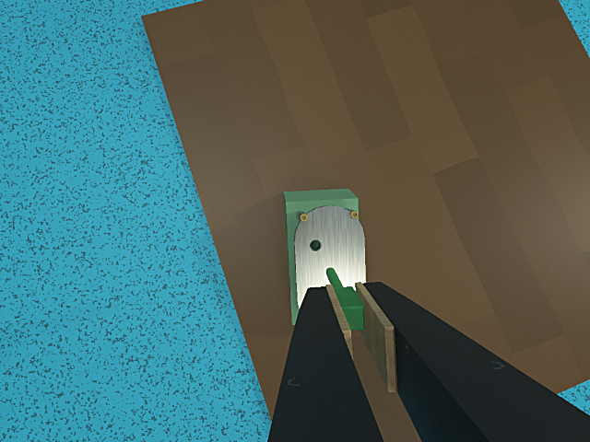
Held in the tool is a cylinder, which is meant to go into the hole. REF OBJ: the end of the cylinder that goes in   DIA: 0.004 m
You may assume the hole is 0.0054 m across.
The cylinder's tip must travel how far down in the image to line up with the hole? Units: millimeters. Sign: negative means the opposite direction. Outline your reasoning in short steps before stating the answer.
Tip at (330, 271), hole at (315, 245)
Gap along the axis ≈ 38.8 mm
Pushed straight in, it lands at (316, 254)
Its miss has a component of 8.5 px down in the image
Scale that way ≈ 1.84 px/mm
Offset = 8.5 / 1.84 = 4.6 mm
=> -4.6
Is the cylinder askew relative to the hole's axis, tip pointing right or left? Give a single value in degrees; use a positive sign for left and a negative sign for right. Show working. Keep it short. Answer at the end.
Tip at (330, 271)
30 mm back along its center line: (341, 295)
If it were straight, that would be at (347, 294)
The difference has a component of 6.5 px left
At about 2.99 px/mm, that's 6.5 / 2.99 = 2.2 mm
Its tail end leans asin(2.2 / 30) = 4° that way, so its tip points right
=> -4
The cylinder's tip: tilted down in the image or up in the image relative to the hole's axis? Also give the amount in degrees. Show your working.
Tip at (330, 271)
30 mm back along its center line: (341, 295)
If it were straight, that would be at (347, 294)
The difference has a component of 1.3 px down in the image
At about 2.95 px/mm, that's 1.3 / 2.95 = 0.4 mm
Its tail end leans asin(0.4 / 30) = 1° that way, so its tip points up in the image
=> up, 1 degree
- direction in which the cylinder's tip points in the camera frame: [-0.01, -0.11, 0.99]
